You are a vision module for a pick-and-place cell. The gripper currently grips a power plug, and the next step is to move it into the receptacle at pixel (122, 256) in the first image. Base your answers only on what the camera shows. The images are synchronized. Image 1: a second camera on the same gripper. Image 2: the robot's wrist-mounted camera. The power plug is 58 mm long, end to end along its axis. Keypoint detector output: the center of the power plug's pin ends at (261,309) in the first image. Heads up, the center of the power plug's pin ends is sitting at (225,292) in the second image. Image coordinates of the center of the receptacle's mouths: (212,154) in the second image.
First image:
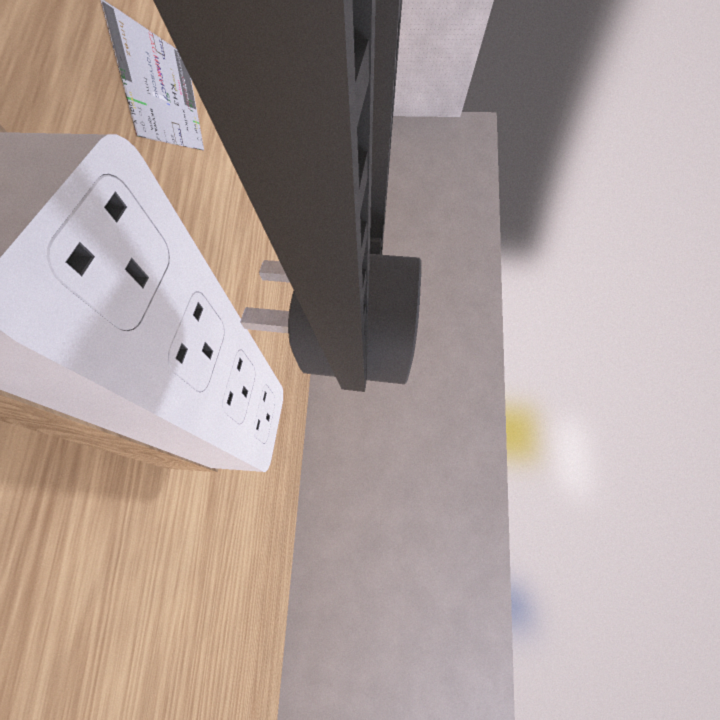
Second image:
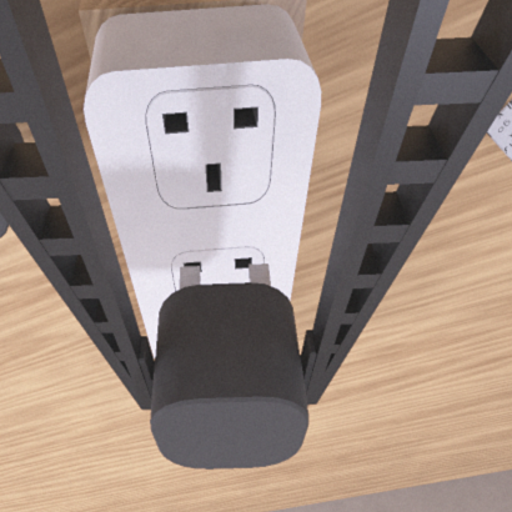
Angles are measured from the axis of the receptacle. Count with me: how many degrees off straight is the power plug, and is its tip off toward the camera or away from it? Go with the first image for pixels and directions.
2.7 degrees, away from the camera.
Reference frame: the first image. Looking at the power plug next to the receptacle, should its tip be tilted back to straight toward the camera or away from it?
Its tip should be tilted back toward the camera.
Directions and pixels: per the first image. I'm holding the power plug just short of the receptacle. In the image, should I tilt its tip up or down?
Down
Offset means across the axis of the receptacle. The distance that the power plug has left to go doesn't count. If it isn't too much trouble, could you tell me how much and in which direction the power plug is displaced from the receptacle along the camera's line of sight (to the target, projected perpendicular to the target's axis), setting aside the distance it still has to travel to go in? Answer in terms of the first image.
19.2 mm away from the camera
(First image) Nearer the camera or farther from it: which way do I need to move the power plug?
Nearer the camera.
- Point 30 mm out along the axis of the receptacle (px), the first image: (214,260)
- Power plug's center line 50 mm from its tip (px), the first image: (391,321)
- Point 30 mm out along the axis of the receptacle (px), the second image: (219,209)
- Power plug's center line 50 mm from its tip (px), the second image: (229,416)
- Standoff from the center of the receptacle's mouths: 37.5 mm
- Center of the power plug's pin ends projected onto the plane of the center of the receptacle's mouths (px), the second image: (217,224)
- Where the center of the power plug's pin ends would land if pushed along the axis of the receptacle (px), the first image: (166,304)
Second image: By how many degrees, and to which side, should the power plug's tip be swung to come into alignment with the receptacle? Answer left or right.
3.5 degrees, left
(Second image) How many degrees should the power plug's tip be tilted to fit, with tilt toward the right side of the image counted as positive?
-3.5°
